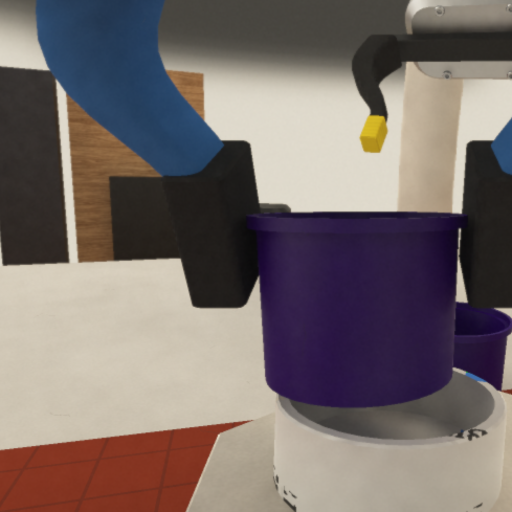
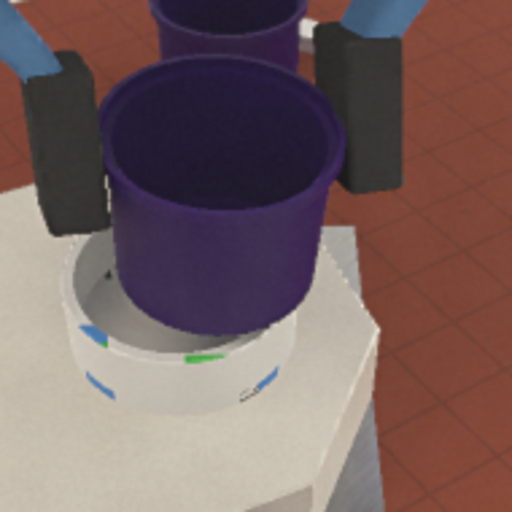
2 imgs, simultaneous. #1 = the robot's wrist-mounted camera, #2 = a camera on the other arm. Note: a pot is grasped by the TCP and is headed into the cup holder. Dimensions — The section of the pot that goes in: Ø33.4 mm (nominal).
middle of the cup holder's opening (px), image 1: (392, 391)
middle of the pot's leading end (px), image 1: (360, 370)
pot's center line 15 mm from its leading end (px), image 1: (359, 288)
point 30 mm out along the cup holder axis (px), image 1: (401, 223)
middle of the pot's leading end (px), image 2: (216, 262)
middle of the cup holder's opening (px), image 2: (179, 272)
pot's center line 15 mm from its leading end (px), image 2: (218, 195)
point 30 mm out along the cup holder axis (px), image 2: (169, 134)
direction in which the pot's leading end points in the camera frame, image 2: [-0.08, 0.64, 0.76]
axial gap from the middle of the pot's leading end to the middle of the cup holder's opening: 2.9 mm
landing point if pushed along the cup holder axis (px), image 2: (216, 274)
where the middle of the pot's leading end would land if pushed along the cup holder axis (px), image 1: (359, 385)

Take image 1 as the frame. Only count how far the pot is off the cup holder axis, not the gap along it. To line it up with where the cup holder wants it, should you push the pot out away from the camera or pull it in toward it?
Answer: Pull in

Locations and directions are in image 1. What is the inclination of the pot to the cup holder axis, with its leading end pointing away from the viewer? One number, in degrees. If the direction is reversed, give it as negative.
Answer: 0

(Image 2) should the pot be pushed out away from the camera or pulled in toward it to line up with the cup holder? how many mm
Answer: pushed out away from the camera, 0.9 mm

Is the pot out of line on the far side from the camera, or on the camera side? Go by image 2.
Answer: On the camera side, 0.9 mm.
